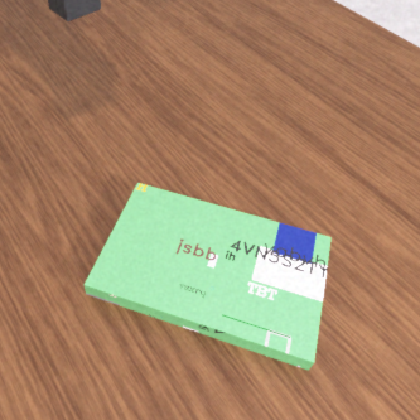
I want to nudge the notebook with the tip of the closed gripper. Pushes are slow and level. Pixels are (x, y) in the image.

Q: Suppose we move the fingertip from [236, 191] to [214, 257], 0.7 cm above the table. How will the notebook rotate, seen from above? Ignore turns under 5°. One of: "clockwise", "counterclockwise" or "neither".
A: neither
